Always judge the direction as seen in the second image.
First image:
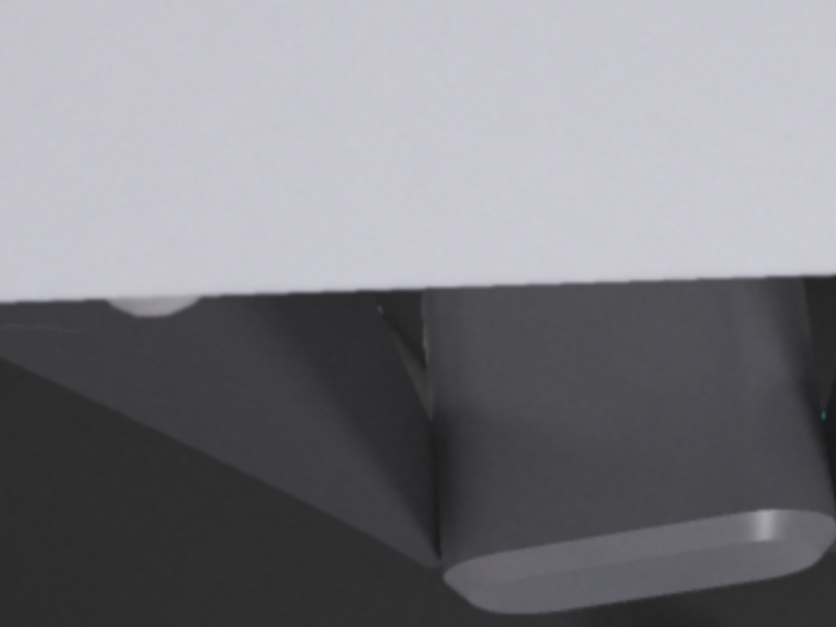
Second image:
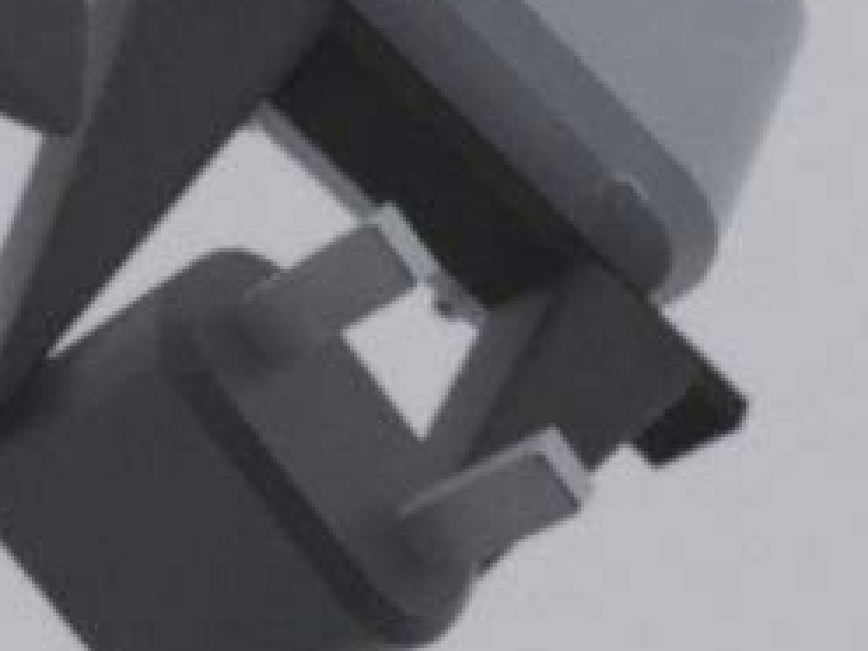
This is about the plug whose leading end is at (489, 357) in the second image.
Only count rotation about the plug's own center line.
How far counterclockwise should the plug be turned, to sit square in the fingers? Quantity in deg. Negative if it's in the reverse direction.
12
